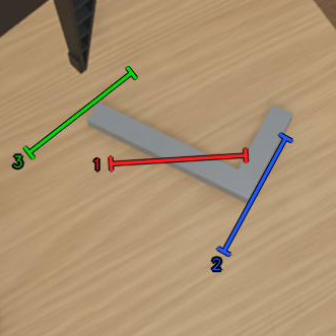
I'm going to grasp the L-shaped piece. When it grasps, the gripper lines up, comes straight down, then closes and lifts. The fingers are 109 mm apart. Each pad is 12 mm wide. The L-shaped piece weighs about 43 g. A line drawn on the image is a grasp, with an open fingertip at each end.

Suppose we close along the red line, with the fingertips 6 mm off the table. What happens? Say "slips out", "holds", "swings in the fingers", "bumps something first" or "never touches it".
bumps something first
